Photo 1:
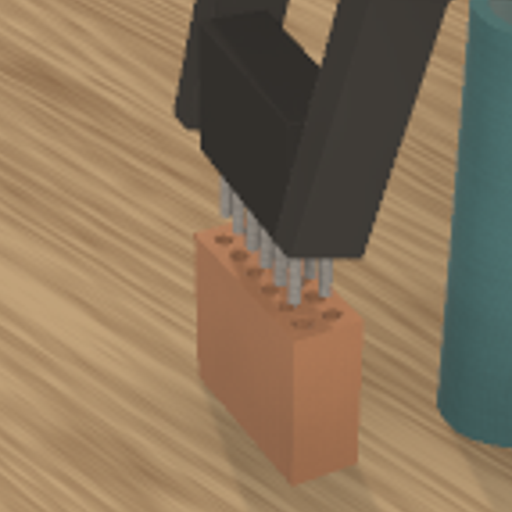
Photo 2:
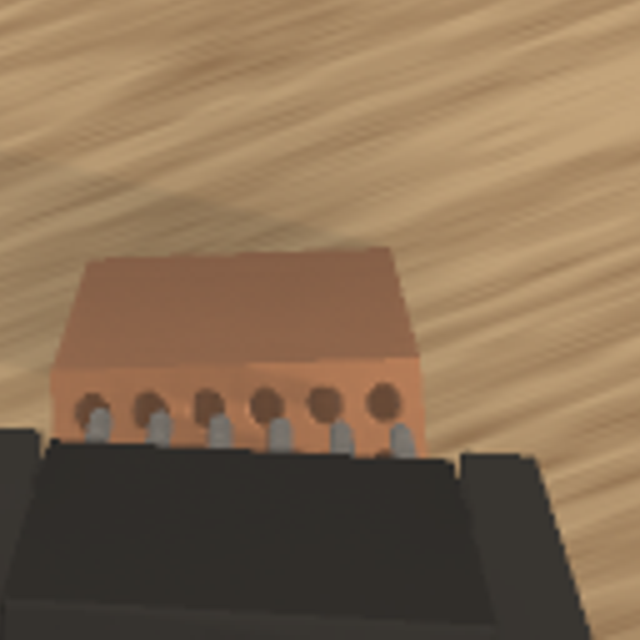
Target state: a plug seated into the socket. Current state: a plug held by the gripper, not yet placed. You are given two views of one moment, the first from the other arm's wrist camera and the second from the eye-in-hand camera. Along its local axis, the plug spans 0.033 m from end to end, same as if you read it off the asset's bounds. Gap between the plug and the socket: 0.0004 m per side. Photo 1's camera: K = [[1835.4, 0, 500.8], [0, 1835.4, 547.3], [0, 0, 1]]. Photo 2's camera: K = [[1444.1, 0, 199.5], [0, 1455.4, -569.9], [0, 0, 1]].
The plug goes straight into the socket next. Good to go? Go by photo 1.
Not yet. Turn the plug 4.3° counterclockwise, as seen from its rear end. Move the plug 0.9 mm closer to the camera. Then guide it straight in.

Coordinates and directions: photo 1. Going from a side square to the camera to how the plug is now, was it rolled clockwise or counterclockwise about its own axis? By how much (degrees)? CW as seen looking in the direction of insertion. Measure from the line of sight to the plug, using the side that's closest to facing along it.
25.4° counterclockwise
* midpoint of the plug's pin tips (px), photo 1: (274, 253)
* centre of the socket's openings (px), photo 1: (277, 275)
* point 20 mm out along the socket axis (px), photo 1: (277, 164)
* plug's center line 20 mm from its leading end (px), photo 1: (276, 140)
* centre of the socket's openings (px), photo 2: (238, 443)
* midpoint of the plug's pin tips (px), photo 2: (249, 463)
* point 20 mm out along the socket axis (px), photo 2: (235, 570)
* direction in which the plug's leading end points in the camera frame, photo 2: [0.04, 0.21, 0.98]
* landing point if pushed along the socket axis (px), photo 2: (250, 443)
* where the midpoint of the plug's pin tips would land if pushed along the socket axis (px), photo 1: (274, 272)
